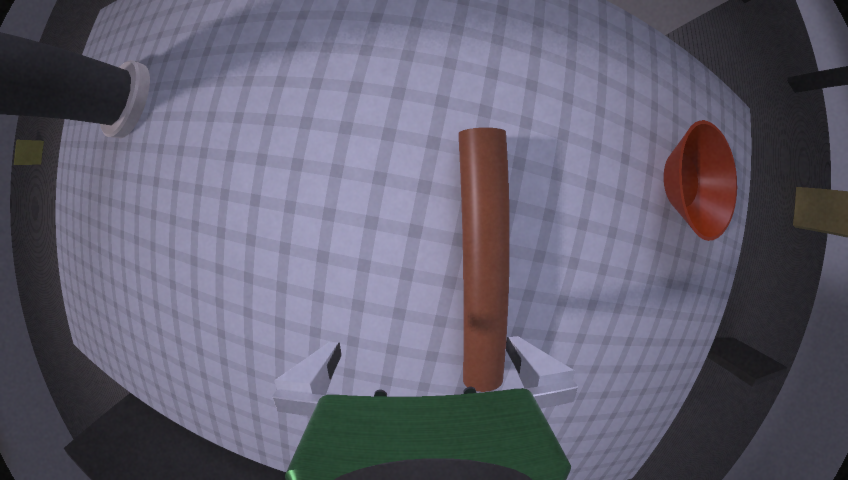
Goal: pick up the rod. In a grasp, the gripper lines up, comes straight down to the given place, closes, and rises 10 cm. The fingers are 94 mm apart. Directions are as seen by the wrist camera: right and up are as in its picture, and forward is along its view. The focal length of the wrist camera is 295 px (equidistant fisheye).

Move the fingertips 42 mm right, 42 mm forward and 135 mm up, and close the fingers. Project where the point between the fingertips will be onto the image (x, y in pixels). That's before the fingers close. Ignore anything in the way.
[483, 134]

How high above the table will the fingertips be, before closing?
9 mm

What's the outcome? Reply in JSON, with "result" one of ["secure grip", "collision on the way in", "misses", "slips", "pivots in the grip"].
{"result": "secure grip"}

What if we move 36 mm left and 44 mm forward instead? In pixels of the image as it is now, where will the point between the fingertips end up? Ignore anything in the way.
[372, 325]

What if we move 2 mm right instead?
[428, 349]

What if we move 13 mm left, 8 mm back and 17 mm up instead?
[398, 324]

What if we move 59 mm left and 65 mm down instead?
[332, 434]

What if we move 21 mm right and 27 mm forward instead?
[455, 333]

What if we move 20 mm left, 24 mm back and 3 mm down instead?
[381, 371]

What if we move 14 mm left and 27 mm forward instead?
[402, 333]

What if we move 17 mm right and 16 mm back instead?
[457, 359]
